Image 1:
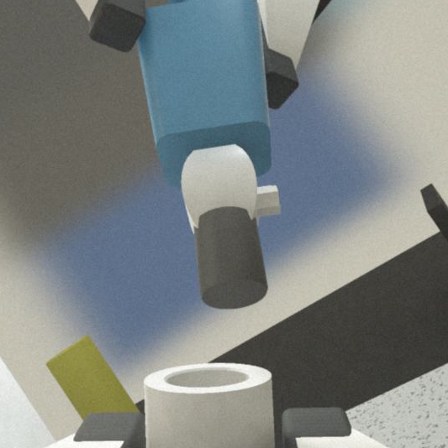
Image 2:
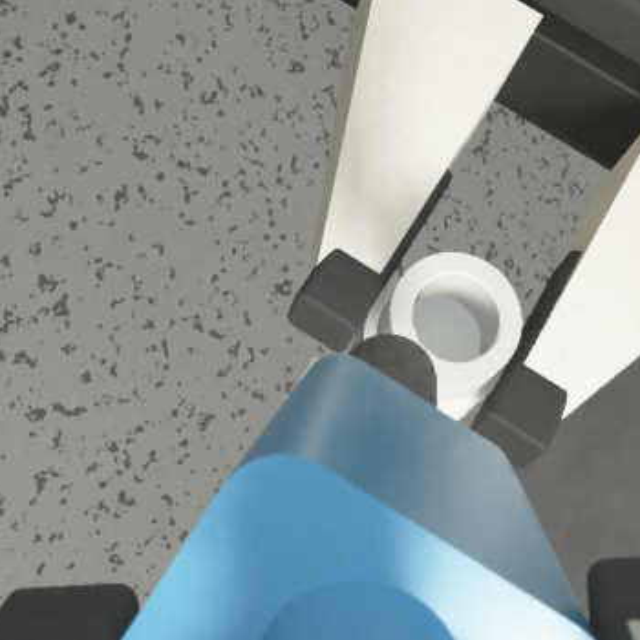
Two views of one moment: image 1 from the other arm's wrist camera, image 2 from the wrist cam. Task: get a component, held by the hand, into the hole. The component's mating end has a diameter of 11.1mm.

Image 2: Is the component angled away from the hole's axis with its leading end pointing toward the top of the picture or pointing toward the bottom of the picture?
up
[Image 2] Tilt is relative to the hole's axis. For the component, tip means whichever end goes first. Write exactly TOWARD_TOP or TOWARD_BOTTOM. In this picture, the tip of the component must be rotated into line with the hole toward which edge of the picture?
TOWARD_BOTTOM
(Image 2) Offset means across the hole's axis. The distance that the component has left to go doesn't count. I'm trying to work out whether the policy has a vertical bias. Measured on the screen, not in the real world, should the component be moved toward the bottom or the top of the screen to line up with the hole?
Top
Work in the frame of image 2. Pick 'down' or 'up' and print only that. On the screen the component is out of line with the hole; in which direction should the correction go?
up
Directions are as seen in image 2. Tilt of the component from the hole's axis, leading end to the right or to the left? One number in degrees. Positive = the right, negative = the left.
10
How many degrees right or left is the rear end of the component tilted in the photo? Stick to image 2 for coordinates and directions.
10° left.
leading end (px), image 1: (234, 295)
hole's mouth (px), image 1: (207, 376)
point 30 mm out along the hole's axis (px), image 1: (198, 157)
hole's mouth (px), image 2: (456, 316)
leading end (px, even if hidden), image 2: (388, 379)
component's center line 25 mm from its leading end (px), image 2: (380, 457)
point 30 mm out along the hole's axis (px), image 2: (518, 241)
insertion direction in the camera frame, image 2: [-0.15, 0.38, 0.91]
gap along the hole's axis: 10 mm
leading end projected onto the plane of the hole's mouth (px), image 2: (375, 396)
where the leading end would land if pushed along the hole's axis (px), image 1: (237, 355)
